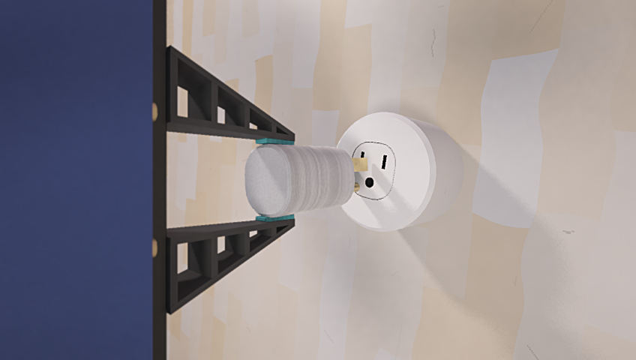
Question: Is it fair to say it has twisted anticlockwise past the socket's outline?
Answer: Yes

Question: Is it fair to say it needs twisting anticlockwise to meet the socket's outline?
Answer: No

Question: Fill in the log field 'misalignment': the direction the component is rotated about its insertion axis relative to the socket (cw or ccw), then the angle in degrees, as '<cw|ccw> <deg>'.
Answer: ccw 11

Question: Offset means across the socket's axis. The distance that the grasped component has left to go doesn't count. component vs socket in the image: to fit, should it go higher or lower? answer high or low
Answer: high

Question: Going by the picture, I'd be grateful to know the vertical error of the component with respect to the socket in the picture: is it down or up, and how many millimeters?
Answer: Down, 2 mm

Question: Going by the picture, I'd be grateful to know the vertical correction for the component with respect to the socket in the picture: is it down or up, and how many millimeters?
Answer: Up, 2 mm

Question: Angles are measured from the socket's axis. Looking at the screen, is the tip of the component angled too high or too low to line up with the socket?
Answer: Too high

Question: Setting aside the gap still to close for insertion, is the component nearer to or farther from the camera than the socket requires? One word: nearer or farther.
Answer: farther

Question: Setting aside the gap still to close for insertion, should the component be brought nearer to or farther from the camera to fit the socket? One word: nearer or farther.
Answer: nearer
